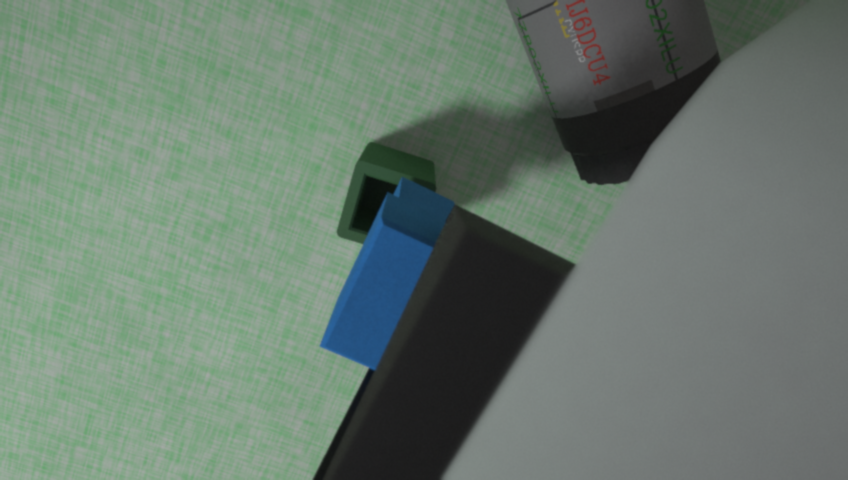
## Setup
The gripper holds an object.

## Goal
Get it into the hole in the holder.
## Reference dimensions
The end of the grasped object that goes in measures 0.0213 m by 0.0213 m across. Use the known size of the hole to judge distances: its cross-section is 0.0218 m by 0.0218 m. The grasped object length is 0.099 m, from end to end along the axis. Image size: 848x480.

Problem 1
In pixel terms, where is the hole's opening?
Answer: [385, 210]
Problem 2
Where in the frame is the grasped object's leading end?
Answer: [415, 214]
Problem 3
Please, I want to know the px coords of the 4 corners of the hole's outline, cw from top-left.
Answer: [366, 175], [421, 192], [404, 244], [350, 228]
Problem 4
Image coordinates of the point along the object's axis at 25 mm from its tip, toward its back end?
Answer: [415, 230]
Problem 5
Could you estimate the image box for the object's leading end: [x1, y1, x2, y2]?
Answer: [377, 176, 453, 251]
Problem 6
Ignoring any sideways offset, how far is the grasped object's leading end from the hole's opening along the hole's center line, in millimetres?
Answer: 6.4 mm
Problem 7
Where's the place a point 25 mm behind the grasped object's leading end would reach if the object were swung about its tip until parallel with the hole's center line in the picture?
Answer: [414, 236]
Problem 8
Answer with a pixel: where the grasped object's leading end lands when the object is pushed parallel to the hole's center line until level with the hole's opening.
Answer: [415, 209]
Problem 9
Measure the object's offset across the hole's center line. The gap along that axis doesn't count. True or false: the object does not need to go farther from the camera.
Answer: False
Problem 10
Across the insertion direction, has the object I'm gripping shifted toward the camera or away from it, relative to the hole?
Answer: It has shifted toward the camera.
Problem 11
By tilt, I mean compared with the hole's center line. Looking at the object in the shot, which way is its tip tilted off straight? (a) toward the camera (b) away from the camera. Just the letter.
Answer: b
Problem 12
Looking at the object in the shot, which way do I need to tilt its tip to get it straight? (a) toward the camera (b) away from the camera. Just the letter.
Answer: a
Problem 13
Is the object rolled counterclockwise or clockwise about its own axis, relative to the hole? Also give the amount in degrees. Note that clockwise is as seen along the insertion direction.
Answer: 8° clockwise
